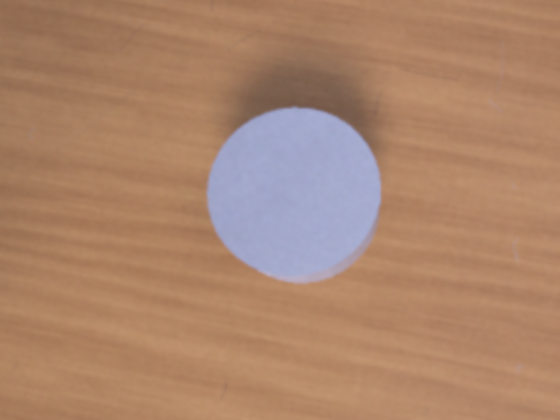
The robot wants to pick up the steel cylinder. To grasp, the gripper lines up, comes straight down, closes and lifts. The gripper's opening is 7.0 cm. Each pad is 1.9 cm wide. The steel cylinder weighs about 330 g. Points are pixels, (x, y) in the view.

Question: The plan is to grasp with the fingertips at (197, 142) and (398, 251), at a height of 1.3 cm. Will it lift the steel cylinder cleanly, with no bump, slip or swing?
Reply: Yes.
